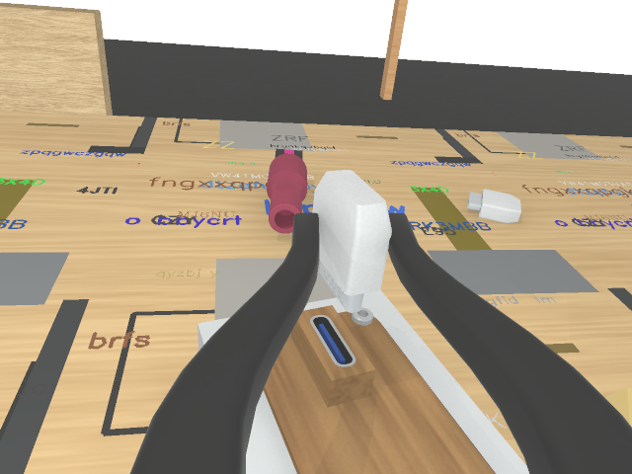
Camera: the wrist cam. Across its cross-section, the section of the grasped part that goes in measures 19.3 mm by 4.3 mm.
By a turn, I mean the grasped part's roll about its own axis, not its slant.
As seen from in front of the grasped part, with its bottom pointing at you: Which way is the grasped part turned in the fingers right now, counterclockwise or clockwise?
Clockwise
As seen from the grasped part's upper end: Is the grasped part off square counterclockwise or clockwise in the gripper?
Counterclockwise
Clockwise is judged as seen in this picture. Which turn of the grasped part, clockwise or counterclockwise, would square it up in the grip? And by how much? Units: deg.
22° clockwise
